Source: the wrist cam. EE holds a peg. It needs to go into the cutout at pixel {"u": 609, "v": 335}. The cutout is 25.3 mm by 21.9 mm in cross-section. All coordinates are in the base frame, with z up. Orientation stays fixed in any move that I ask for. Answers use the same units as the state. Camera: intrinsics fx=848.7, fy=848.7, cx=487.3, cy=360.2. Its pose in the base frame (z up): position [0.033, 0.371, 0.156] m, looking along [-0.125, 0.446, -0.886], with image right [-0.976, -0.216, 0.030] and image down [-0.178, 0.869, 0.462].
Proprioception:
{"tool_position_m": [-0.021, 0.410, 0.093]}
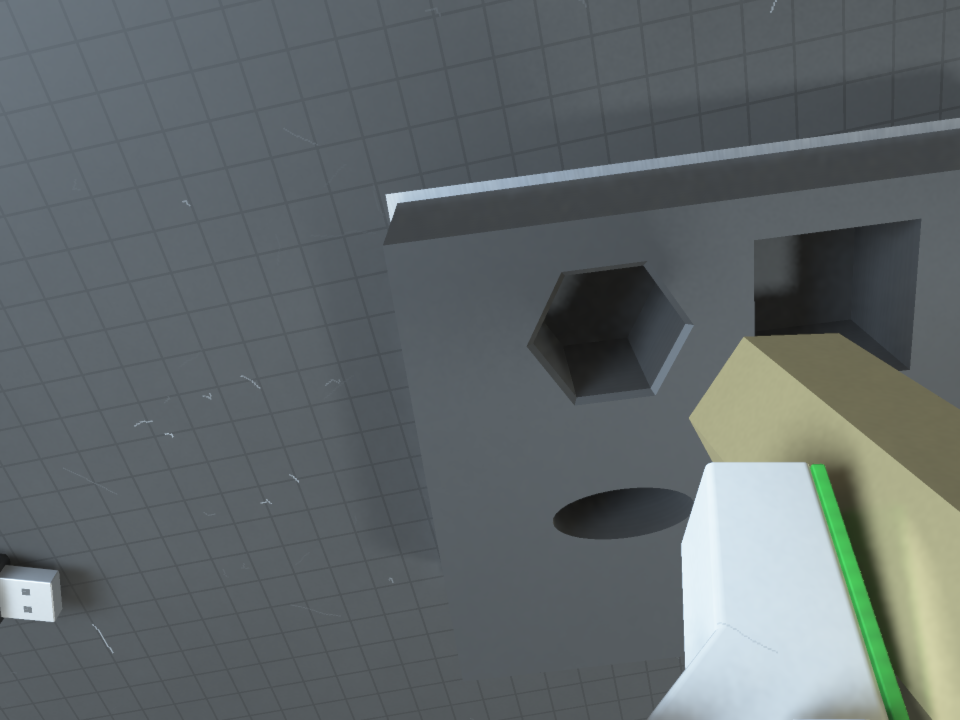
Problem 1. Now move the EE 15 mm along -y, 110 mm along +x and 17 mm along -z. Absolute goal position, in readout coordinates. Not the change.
[0.089, 0.395, 0.076]
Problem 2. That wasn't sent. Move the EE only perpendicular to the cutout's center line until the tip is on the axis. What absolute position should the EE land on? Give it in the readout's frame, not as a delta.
[-0.004, 0.415, 0.093]
